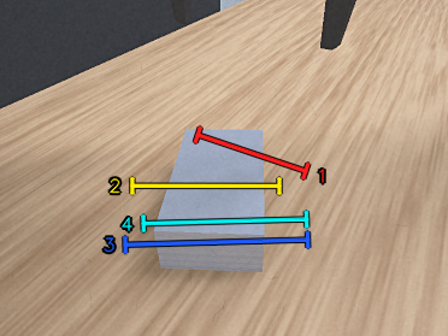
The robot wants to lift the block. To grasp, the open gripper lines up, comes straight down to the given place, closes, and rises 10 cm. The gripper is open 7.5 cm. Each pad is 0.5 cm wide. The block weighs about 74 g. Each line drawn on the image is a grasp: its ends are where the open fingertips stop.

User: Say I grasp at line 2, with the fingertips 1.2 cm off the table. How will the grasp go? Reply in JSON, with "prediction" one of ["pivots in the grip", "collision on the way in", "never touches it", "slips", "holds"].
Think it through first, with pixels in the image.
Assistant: Open fingertips: (132, 185) and (279, 185)
Way in: clear.
The fingers overlap it by 1.1 cm from their tips.
Width at the pads: 4.3 cm
Once gripped, the pads press on it head-on.
Weight: about 74 g
Center of mass: (218, 189), 0.3 cm horizontally from the middle of where it's gripped
The pads can hold that.
Answer: {"prediction": "holds"}
